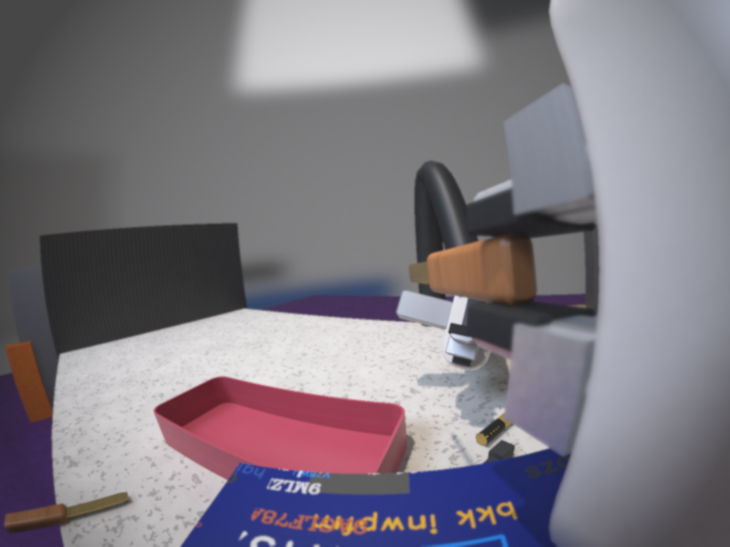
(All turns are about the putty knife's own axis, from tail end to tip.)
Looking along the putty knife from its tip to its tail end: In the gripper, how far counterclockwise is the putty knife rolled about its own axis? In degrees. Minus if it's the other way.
-6
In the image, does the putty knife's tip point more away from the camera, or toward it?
Away
